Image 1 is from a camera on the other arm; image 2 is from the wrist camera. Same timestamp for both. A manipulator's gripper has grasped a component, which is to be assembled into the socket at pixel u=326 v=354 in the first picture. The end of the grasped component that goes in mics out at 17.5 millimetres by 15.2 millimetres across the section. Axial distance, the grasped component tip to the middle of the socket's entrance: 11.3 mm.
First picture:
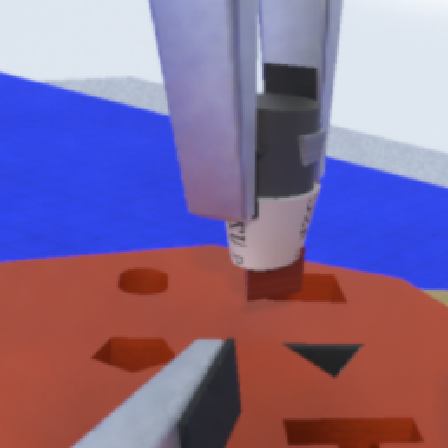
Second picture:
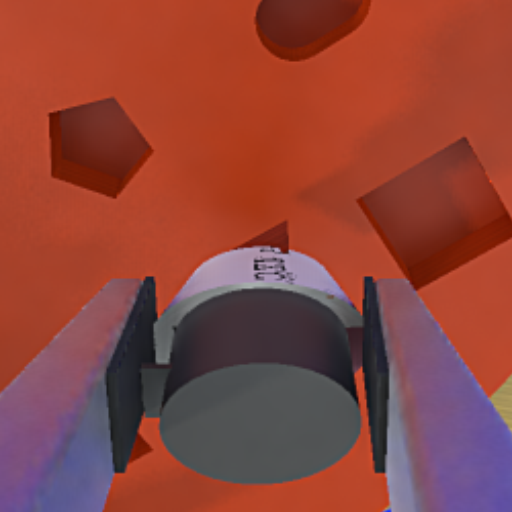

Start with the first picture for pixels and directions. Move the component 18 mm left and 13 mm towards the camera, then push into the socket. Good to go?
Not yet. That move goes the wrong way. Roll the component 32° counterclockwise, as seen from its rear end. Shift the component 18 mm right and 13 mm towards the camera. Then guide it straight in.
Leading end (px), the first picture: [264, 290]
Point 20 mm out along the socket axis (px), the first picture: [334, 285]
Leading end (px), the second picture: [260, 261]
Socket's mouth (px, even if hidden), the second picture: [238, 331]
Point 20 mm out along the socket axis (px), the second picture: [235, 385]
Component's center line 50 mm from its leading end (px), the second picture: [260, 421]
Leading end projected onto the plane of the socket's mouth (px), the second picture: [260, 236]
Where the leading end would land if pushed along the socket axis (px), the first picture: [261, 328]
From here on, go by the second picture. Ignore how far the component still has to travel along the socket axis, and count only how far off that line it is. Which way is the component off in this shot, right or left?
It's off to the right.
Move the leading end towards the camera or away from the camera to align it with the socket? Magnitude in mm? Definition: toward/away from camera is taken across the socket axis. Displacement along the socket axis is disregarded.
Away, 22 mm
